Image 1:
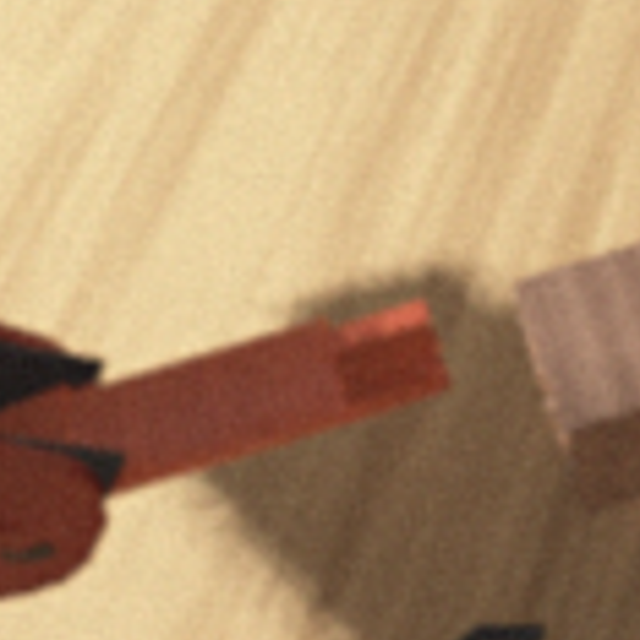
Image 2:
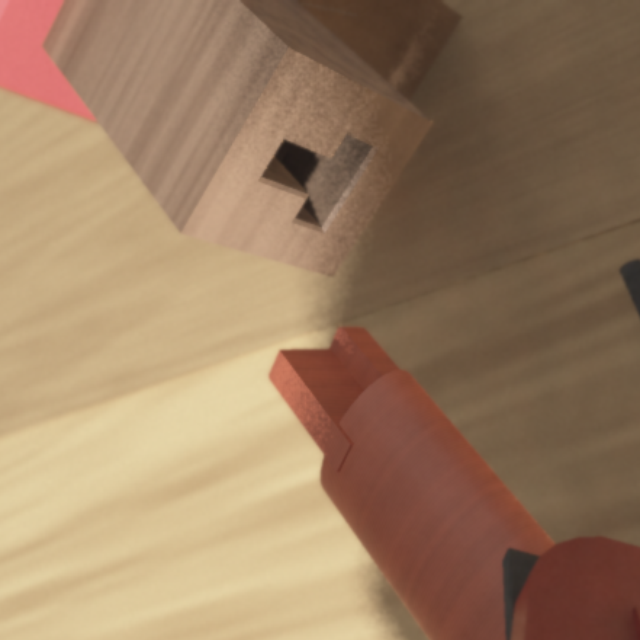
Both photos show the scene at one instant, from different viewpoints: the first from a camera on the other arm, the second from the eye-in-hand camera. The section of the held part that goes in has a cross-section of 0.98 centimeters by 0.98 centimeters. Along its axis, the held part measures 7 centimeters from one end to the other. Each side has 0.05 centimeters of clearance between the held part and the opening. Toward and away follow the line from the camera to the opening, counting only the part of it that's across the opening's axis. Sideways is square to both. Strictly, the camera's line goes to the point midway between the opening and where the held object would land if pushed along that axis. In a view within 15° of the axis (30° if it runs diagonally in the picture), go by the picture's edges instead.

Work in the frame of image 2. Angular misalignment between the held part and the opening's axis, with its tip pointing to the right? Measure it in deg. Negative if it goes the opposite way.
0

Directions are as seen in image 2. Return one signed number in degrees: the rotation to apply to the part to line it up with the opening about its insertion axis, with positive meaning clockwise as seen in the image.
11

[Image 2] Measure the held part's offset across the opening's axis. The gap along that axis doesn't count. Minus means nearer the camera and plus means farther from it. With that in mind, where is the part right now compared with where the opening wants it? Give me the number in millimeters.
+10.8 mm

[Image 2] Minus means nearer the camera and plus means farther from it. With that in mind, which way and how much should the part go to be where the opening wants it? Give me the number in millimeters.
-10.8 mm
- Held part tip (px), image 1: (436,336)
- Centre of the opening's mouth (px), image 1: (549,400)
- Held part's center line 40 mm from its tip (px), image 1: (96,443)
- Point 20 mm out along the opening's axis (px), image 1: (379,456)
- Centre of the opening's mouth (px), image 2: (313,175)
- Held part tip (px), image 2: (310,361)
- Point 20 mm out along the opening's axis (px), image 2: (415,284)
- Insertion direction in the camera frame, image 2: [-0.57, -0.62, 0.54]
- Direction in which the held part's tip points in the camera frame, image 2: [-0.57, -0.62, 0.54]
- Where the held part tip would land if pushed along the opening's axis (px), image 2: (267,305)
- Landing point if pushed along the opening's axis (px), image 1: (517,311)
